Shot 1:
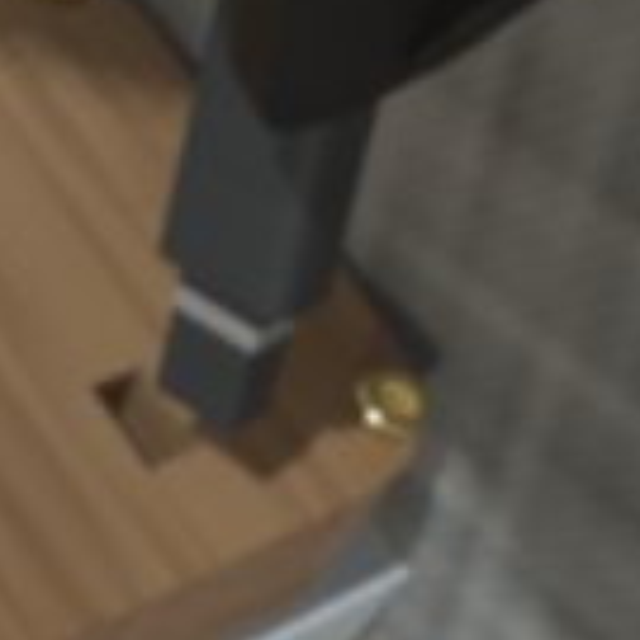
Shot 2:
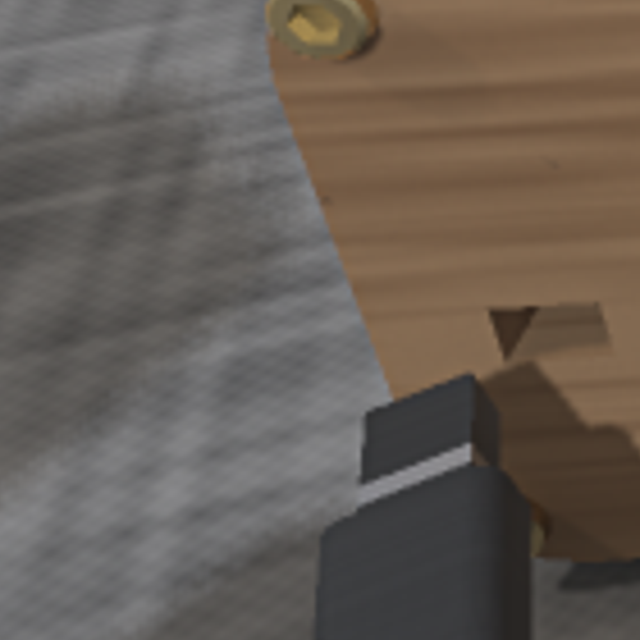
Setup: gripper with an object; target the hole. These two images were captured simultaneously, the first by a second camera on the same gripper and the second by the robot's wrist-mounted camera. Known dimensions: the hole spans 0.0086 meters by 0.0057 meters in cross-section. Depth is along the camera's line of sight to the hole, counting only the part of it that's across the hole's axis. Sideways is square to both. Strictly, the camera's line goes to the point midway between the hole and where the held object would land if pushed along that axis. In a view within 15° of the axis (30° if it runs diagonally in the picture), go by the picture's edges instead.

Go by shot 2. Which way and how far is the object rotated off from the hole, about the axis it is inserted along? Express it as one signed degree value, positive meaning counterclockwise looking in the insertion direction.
+9°

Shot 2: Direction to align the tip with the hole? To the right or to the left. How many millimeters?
Right, 4.7 mm

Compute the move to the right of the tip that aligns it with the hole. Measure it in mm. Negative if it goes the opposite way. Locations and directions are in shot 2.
4.7
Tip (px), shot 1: (210, 402)
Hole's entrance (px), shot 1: (147, 415)
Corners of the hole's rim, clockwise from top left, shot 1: (90, 386), (144, 363), (204, 445), (149, 469)
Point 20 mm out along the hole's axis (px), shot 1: (236, 270)
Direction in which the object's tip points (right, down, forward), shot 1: [-0.15, 0.81, 0.57]
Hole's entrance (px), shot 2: (552, 333)
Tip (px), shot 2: (433, 409)
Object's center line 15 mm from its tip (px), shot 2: (428, 558)
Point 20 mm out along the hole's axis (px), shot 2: (447, 518)
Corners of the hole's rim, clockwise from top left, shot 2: (487, 309), (599, 302), (615, 356), (505, 363)
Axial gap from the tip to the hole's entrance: 9.8 mm
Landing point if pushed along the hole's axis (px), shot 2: (485, 324)
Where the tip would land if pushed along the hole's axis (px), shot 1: (167, 468)
